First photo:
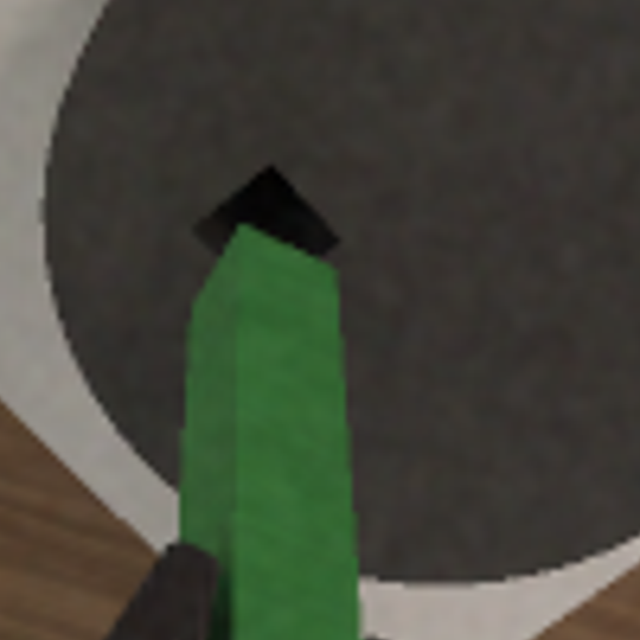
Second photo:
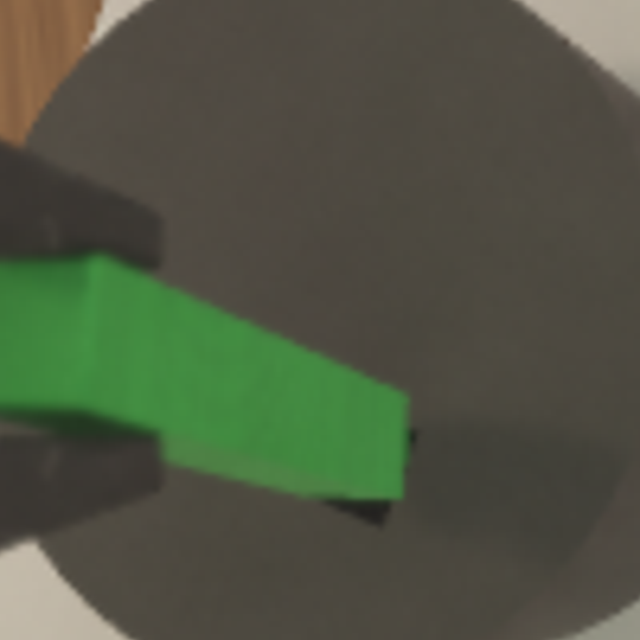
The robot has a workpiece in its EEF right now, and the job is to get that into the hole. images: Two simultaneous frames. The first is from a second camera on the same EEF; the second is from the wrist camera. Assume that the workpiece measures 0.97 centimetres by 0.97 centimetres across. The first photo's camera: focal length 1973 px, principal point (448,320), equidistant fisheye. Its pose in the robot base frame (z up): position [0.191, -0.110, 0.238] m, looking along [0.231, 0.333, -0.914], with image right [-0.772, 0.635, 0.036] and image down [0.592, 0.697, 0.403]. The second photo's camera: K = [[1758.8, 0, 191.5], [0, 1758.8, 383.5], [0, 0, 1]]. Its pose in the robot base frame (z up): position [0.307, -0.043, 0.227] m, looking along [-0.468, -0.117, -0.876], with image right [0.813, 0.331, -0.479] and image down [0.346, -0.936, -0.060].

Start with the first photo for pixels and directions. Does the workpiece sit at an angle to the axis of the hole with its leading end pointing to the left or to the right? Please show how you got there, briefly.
Leading end at (263,286)
30 mm back along its center line: (263,468)
If it were straight, that would be at (244,436)
The difference has a component of 23.4 px to the right
At about 12.87 px/mm, that's 23.4 / 12.87 = 1.8 mm
Its tail end leans asin(1.8 / 30) = 3° that way, so its leading end points to the left
Answer: left
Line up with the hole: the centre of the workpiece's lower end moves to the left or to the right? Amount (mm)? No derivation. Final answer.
left, 0.4 mm
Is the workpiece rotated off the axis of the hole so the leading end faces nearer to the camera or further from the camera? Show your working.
If it were straight, the workpiece would be seen about 23° from end-on
It's seen about 28° from end-on
Its tail end leans 28 - 23 = 5° further from the camera, so its leading end points nearer to the camera
Answer: nearer
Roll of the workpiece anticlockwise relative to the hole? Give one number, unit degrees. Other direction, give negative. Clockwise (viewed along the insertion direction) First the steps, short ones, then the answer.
Across its leading end, its midline runs from (219,265) to (306,306)
Matched to the hole, that would run from (230,253) to (295,317)
So it's rolled about 20° anticlockwise
Answer: 20
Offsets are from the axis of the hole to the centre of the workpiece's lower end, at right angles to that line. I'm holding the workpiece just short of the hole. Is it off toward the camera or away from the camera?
It's off away from the camera.
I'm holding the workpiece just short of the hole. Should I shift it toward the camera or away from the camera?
I should shift it toward the camera.
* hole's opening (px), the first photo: (266,235)
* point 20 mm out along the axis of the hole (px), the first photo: (254,322)
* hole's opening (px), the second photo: (355,461)
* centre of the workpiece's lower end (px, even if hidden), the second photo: (357,446)
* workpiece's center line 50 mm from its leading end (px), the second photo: (115,363)
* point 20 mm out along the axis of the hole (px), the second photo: (265,457)
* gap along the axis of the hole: 5.4 mm
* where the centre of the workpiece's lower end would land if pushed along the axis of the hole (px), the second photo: (379,448)
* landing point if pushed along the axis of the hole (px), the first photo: (266,263)
